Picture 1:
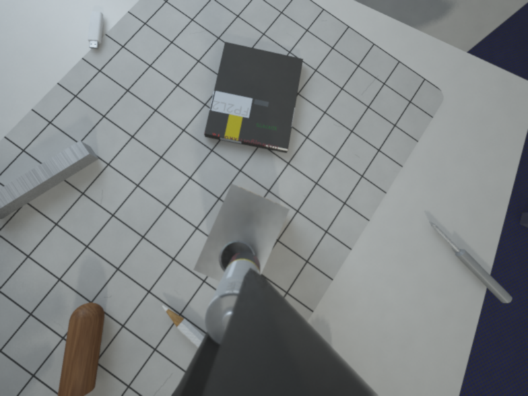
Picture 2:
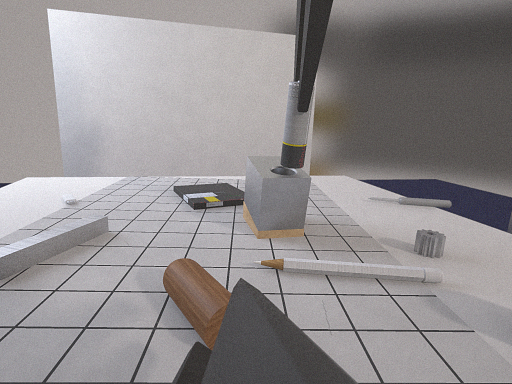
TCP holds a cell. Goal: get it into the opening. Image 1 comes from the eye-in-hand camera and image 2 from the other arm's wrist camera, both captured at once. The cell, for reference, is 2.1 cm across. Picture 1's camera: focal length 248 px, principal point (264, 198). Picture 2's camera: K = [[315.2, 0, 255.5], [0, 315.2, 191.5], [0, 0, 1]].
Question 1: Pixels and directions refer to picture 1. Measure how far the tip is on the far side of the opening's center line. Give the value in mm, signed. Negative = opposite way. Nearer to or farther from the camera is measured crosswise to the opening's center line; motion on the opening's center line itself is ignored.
2
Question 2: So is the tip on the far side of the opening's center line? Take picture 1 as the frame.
yes
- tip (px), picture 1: (244, 267)
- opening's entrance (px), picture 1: (237, 258)
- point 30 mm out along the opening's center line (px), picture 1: (231, 272)
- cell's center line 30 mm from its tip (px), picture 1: (240, 283)
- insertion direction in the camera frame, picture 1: [-0.01, -0.01, 1.00]
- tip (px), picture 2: (291, 165)
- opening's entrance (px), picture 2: (283, 170)
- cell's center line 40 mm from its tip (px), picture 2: (297, 120)
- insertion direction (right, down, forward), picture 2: [-0.08, 0.92, 0.38]
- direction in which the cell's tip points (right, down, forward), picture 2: [-0.08, 0.92, 0.38]
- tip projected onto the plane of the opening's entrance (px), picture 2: (291, 171)
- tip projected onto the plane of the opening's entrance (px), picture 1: (245, 264)
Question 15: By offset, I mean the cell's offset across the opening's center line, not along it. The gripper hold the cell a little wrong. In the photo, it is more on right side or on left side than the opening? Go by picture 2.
Right side
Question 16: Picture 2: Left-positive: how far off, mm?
-7 mm
